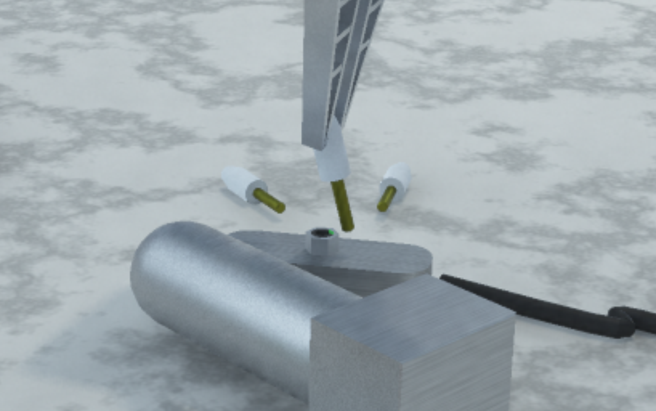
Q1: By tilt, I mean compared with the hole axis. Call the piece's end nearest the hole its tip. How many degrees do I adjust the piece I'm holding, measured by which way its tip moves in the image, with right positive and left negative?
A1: -14°
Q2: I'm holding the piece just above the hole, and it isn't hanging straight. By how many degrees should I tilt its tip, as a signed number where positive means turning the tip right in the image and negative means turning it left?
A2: -14°
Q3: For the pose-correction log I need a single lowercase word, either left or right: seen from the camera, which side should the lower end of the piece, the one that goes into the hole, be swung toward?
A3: left
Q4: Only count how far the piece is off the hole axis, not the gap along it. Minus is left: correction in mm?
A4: -7.9 mm
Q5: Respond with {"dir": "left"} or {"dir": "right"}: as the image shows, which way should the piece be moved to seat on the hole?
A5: {"dir": "left"}
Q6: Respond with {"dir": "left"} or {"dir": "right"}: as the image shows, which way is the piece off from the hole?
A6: {"dir": "right"}
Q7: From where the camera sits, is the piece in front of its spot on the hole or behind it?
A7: in front
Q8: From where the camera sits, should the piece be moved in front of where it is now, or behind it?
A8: behind
